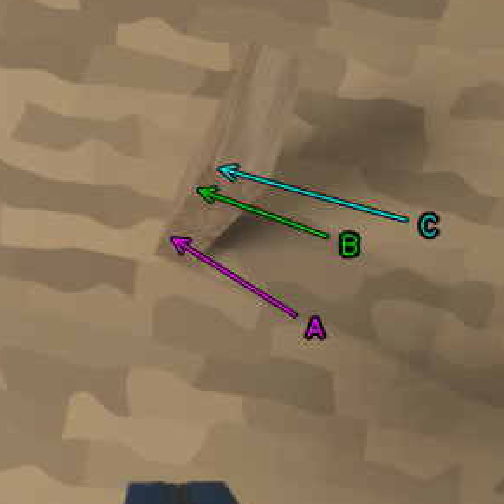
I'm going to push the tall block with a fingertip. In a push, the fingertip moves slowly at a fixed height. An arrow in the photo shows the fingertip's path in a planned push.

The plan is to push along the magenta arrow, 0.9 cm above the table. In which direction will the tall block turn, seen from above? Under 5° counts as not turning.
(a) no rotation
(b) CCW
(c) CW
c
